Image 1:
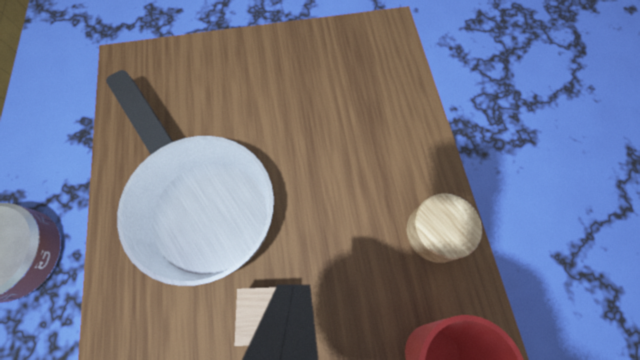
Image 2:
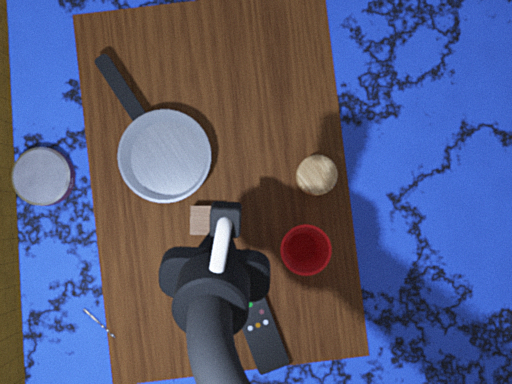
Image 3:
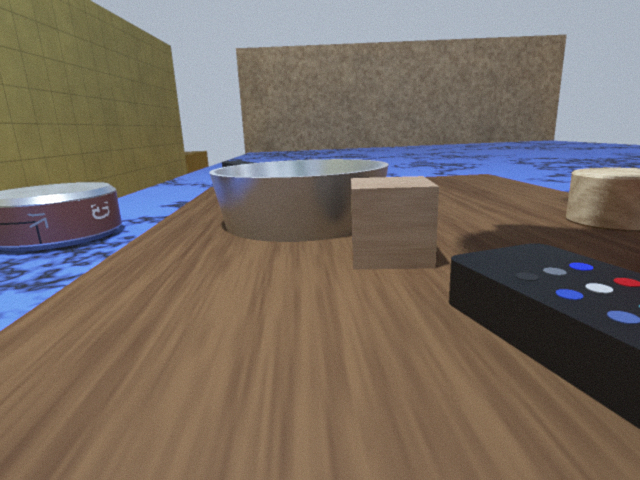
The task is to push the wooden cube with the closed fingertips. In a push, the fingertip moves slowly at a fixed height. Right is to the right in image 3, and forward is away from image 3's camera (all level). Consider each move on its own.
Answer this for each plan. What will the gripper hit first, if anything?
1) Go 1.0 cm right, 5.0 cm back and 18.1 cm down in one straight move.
The remote
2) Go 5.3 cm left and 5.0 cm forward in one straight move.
Nothing
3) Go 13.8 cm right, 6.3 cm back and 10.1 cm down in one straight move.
The cup
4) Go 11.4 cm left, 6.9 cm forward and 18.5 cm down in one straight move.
The pan
